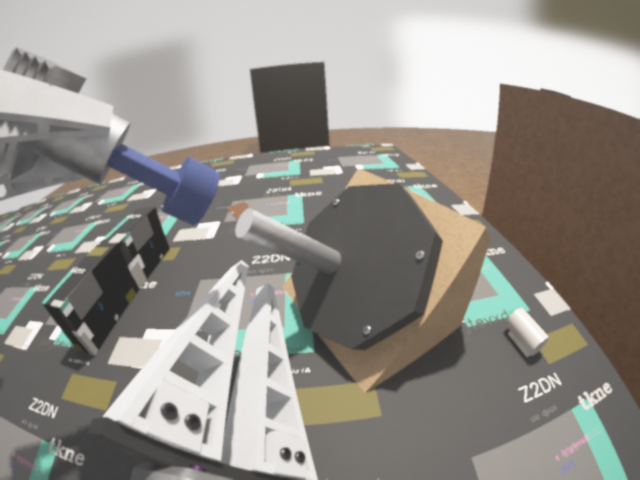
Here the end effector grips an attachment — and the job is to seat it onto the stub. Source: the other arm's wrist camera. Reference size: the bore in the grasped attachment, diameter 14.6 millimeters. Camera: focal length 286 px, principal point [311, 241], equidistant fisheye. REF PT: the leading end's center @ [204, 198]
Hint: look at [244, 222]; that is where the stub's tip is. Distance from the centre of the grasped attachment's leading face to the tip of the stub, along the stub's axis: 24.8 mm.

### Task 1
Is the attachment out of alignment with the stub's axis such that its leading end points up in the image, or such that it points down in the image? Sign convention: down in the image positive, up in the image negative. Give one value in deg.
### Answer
+1
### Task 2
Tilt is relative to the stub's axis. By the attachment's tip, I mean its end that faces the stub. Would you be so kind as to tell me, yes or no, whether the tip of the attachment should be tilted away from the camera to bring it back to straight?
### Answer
Yes
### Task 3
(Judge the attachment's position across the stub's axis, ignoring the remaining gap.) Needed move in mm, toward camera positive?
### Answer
-9.6 mm
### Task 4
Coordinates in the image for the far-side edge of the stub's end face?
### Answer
[238, 220]
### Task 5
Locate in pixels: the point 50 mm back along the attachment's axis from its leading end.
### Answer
[90, 141]
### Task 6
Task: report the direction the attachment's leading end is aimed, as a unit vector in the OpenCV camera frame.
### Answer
[0.71, 0.36, 0.61]
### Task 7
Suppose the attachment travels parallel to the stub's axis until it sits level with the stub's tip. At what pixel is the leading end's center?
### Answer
[255, 222]
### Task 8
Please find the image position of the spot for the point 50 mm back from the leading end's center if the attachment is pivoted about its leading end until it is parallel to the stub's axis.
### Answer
[89, 143]
